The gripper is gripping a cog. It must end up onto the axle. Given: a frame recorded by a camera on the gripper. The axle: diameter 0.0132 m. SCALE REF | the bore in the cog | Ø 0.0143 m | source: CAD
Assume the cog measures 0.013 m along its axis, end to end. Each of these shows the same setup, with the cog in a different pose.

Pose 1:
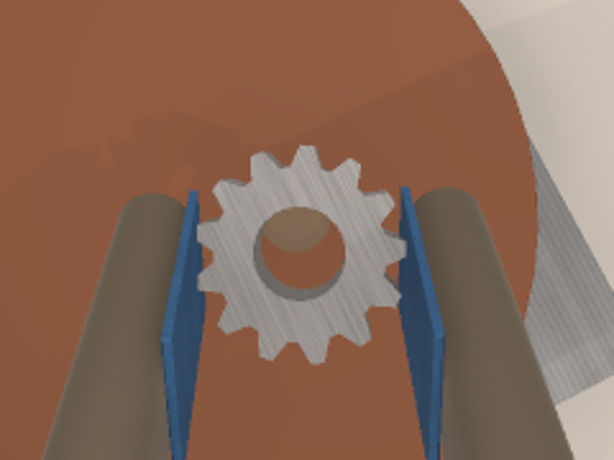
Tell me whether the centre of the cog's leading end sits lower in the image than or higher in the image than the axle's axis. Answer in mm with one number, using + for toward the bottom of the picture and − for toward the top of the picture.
+4.3
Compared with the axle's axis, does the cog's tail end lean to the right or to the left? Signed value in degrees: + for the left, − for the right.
+3
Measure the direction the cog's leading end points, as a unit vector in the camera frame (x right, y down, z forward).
[0.08, 0.12, 0.99]

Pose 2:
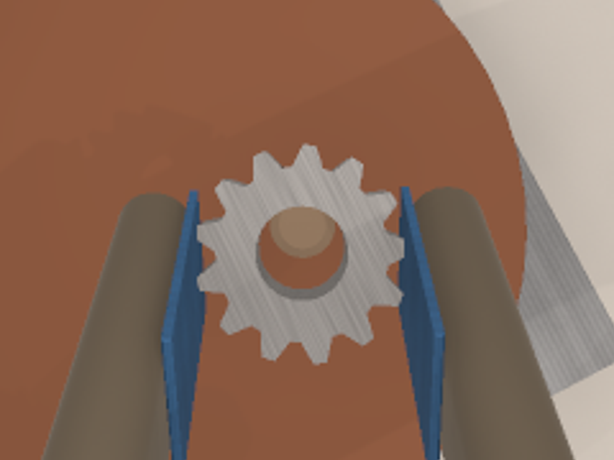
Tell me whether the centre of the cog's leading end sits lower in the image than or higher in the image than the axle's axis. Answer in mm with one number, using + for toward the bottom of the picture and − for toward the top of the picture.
+1.7
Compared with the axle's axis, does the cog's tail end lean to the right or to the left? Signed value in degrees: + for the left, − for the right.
0
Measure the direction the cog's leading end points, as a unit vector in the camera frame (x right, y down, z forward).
[0.02, 0.12, 0.99]

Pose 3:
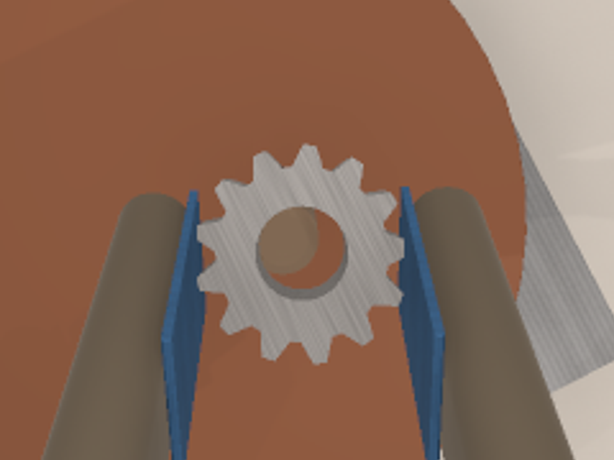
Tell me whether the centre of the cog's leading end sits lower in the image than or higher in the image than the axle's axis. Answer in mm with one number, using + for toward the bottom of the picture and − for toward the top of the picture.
-1.0
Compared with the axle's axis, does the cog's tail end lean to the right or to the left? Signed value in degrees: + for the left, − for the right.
0
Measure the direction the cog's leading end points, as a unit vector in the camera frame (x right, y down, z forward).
[0.02, 0.12, 0.99]
